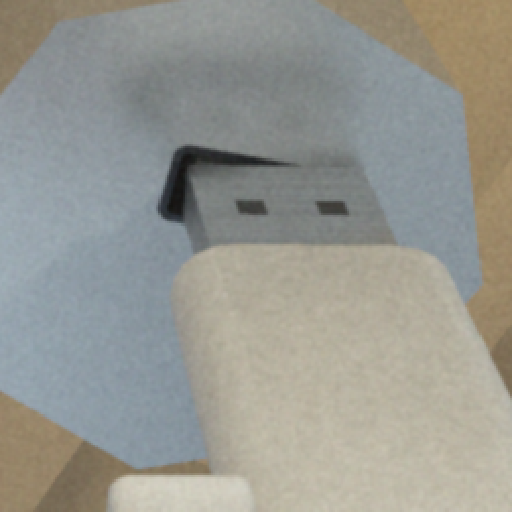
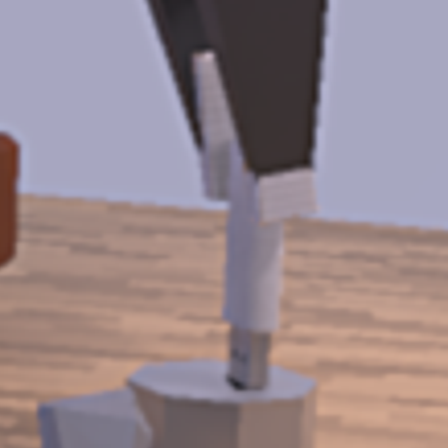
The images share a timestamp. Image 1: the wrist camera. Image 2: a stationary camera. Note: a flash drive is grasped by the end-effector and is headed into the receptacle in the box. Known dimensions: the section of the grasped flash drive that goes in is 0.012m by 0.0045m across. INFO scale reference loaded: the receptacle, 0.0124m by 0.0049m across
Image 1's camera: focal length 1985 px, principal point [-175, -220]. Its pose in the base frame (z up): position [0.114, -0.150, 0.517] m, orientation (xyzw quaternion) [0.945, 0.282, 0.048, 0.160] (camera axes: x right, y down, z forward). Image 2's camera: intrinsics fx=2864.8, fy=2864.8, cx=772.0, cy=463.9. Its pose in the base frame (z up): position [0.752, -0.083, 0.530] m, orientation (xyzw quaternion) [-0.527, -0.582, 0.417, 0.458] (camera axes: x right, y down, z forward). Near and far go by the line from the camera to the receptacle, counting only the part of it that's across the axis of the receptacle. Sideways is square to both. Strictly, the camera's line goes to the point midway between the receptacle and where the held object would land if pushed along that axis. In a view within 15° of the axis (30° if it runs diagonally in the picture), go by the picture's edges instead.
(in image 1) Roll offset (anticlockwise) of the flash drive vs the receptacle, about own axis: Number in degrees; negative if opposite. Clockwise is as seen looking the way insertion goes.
+11
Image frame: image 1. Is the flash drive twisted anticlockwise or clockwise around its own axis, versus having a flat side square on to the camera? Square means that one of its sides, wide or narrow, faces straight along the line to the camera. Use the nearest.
clockwise
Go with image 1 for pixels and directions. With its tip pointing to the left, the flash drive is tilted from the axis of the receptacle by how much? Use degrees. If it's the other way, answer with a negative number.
-1
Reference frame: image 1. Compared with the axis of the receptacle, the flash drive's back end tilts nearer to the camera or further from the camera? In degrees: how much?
nearer, 1 degree
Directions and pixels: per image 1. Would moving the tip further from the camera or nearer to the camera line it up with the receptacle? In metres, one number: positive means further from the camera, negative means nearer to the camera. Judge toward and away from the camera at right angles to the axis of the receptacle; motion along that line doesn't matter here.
+0.0003
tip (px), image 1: [272, 192]
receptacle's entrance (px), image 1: [260, 198]
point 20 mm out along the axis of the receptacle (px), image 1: [331, 376]
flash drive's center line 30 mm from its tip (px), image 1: [379, 481]
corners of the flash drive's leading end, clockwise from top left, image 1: [186, 162], [363, 164], [357, 222], [182, 220]
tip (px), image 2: [247, 382]
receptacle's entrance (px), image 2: [243, 383]
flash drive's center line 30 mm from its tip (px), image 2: [254, 238]
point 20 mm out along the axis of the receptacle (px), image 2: [248, 288]
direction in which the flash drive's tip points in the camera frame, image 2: [-0.09, 0.97, 0.21]
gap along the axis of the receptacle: 0.0003 m
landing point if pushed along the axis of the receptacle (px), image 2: [247, 384]
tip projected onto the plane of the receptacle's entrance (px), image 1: [271, 190]
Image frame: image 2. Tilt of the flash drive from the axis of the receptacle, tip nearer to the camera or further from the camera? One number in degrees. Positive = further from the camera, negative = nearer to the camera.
-1
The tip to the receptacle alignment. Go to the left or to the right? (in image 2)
left
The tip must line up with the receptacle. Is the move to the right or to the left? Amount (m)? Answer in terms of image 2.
left, 0.0008 m
